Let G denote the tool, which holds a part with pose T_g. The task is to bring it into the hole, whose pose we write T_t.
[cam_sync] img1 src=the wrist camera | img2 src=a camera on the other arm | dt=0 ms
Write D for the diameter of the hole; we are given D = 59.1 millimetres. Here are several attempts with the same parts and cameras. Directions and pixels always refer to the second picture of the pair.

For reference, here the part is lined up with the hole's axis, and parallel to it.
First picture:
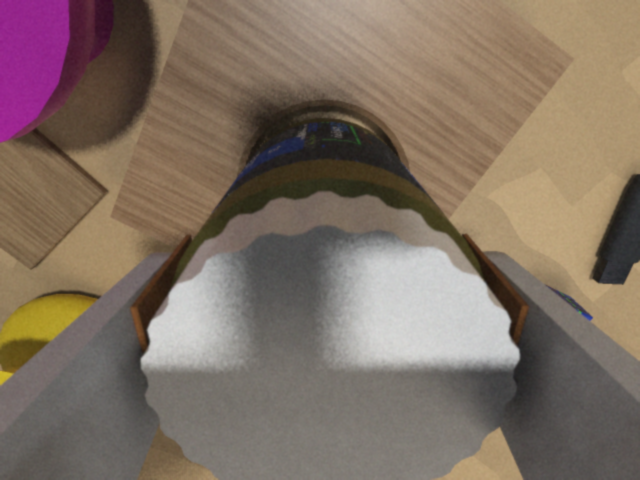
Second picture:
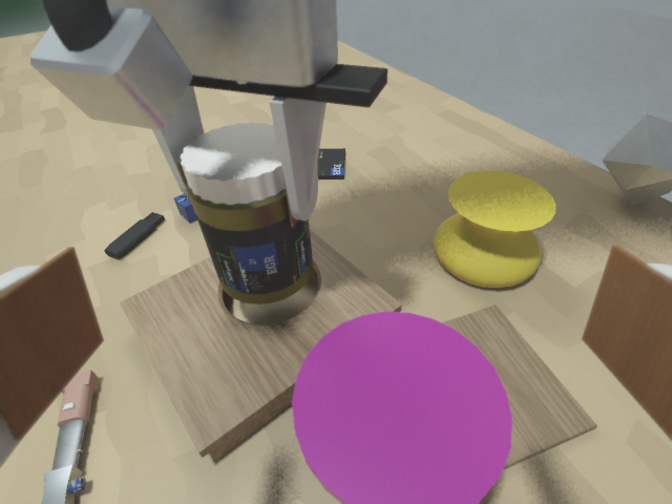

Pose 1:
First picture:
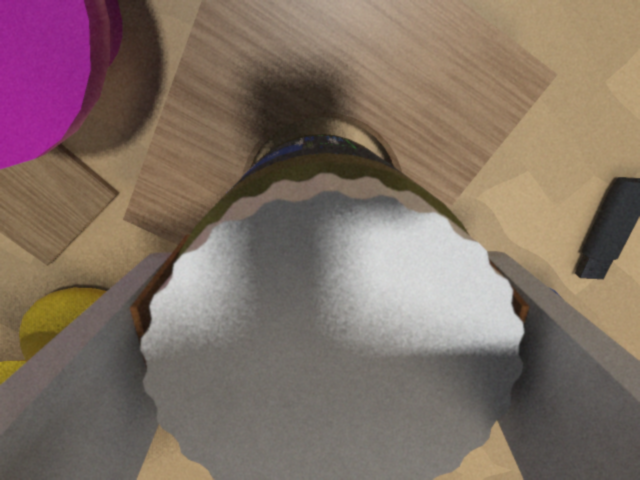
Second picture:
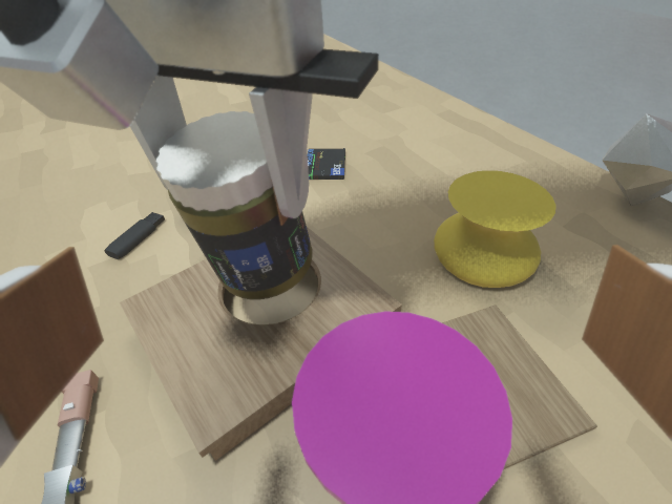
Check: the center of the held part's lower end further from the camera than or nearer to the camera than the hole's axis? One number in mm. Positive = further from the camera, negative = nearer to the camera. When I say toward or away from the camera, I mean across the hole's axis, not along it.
-1

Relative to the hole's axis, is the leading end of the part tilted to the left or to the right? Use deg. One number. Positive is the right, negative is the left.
6
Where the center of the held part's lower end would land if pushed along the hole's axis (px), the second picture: (271, 283)
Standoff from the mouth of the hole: 20 mm

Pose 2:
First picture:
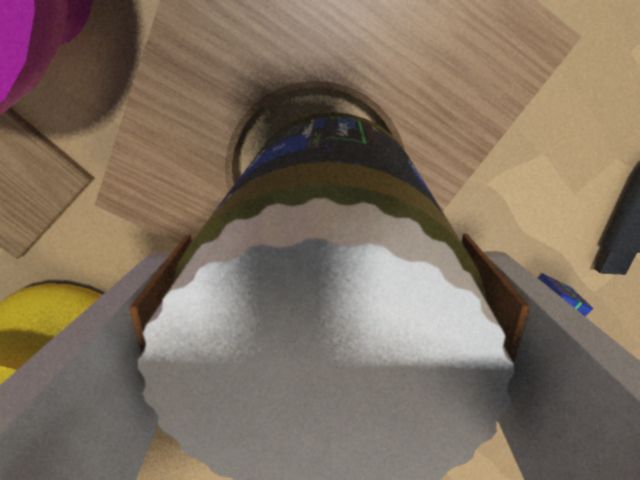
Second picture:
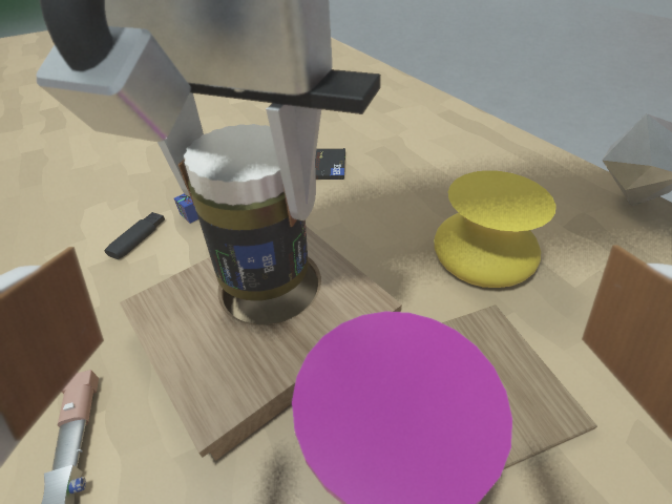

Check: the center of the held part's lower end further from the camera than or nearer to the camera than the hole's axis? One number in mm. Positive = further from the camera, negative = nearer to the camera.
6

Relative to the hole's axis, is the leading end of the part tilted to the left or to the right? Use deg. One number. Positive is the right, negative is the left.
-2
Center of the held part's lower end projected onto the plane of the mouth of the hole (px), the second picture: (265, 276)
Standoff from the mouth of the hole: 8 mm
